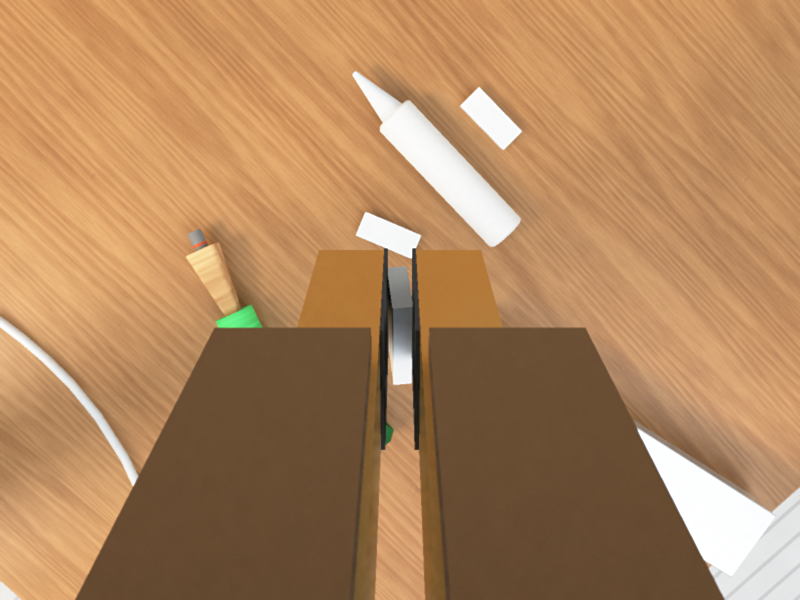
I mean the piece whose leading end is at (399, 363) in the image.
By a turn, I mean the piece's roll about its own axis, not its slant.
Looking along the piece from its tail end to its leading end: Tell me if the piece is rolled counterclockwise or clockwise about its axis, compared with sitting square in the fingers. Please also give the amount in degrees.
Counterclockwise, 6°
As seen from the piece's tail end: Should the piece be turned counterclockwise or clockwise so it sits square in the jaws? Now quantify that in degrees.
Clockwise, 6°
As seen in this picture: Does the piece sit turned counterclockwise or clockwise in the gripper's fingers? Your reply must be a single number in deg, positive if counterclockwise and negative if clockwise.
+6
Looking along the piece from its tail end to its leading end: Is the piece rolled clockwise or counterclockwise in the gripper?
Counterclockwise
